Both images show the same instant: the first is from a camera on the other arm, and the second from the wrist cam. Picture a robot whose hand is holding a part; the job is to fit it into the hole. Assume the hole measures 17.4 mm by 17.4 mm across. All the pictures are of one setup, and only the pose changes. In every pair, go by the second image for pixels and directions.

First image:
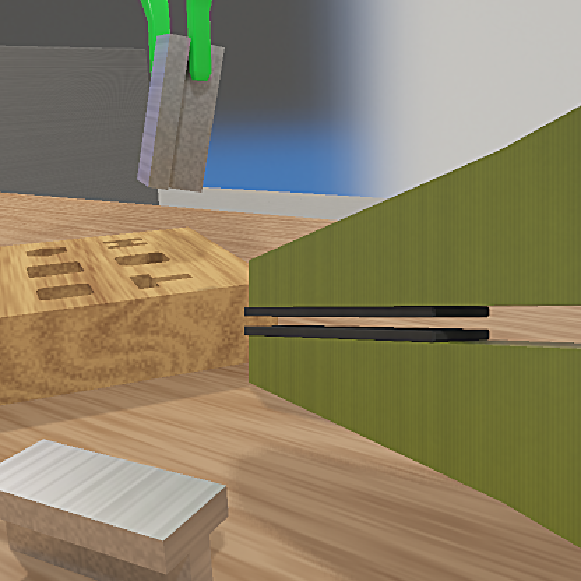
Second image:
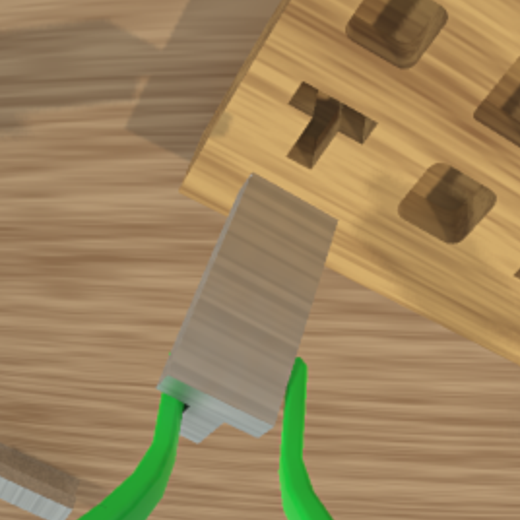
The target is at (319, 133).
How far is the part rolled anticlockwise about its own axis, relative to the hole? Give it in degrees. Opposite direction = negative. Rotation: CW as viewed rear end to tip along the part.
-0.6
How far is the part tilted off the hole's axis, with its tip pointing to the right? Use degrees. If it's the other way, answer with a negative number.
5.9
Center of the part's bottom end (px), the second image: (274, 221)
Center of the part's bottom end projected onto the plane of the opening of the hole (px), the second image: (294, 140)

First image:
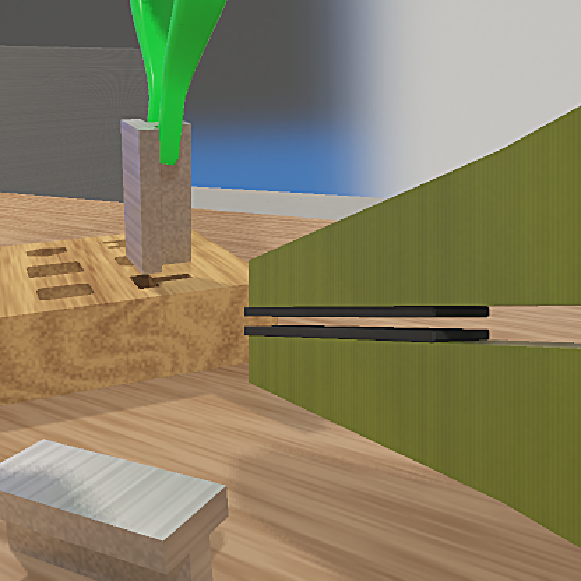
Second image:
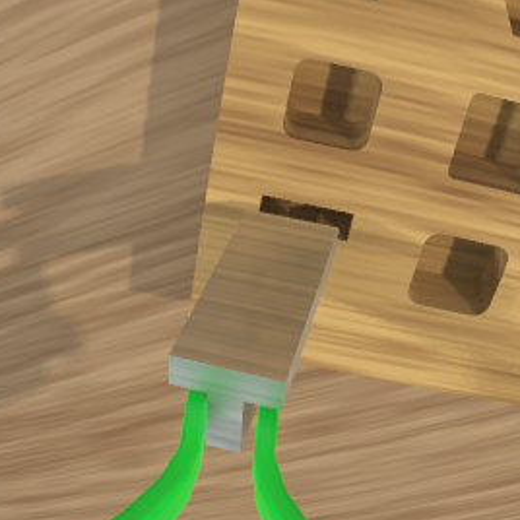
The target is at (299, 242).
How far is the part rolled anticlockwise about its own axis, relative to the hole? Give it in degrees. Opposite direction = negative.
5.6
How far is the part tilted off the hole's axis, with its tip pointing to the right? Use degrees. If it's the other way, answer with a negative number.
8.2
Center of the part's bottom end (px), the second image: (288, 257)
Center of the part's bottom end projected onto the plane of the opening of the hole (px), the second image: (290, 240)

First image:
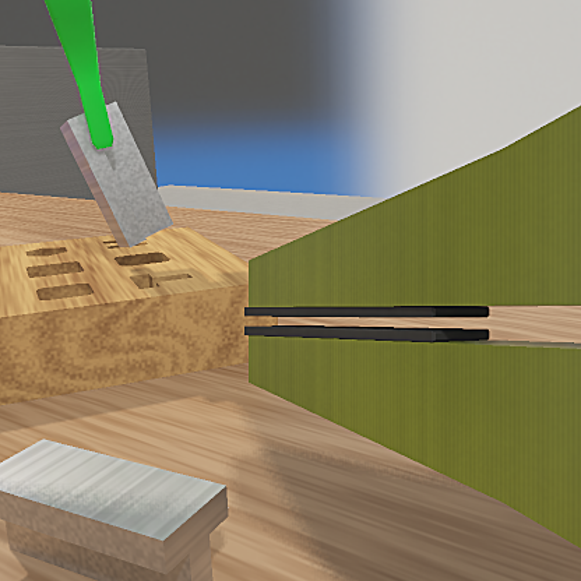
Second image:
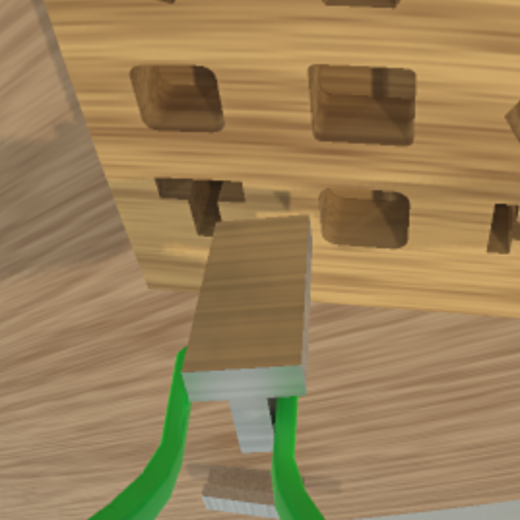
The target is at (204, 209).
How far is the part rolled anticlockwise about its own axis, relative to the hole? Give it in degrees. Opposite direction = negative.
4.5
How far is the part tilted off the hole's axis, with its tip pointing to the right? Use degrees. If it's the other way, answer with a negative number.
-1.6
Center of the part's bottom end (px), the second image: (268, 257)
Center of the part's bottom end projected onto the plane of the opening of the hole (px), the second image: (278, 212)
